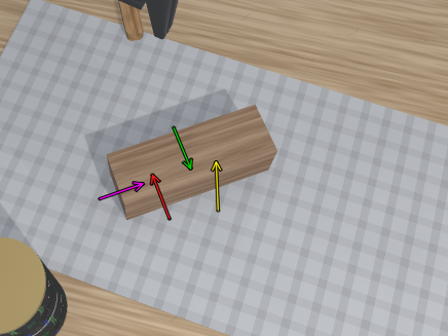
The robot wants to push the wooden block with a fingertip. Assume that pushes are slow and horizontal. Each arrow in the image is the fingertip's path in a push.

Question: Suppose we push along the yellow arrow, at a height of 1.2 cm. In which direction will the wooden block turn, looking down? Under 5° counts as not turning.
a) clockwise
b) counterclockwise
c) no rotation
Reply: b
